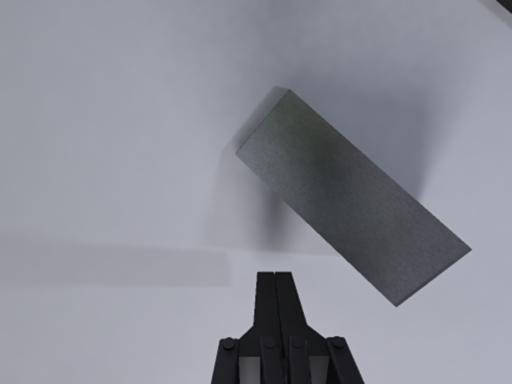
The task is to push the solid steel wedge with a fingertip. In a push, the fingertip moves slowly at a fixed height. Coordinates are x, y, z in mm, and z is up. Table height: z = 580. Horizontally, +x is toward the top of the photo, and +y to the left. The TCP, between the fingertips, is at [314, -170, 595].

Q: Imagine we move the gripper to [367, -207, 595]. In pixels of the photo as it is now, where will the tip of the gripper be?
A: [352, 199]

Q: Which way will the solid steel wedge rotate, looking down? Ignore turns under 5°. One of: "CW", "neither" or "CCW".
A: CW
